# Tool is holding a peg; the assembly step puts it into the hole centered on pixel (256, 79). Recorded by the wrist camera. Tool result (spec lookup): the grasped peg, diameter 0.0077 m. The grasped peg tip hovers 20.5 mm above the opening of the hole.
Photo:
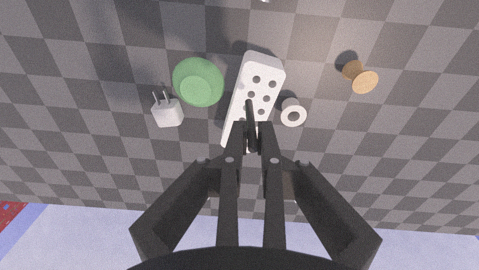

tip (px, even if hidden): (248, 101)
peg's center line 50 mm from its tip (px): (251, 133)
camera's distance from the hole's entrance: 21.5 cm
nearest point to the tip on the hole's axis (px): (257, 88)
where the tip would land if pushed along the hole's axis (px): (248, 91)
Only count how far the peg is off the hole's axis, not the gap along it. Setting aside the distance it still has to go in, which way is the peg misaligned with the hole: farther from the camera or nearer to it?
Farther
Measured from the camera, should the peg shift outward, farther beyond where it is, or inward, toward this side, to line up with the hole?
Inward
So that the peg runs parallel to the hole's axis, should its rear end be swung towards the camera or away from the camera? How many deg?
towards, 0.3°
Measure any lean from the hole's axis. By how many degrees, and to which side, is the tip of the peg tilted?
3.0° to the left
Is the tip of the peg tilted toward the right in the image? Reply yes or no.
no
